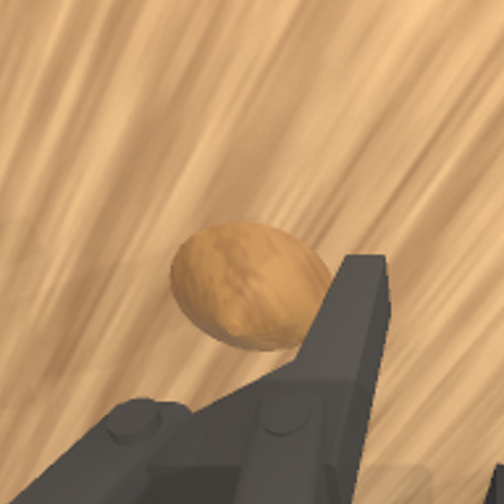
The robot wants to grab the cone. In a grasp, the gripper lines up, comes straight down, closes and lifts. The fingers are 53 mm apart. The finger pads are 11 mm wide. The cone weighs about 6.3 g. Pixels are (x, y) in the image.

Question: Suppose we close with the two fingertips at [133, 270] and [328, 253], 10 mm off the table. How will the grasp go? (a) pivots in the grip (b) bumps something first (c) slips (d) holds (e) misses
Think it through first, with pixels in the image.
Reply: Way in: clear.
Between the pads: nothing. They close 1 mm short of it.
Answer: e
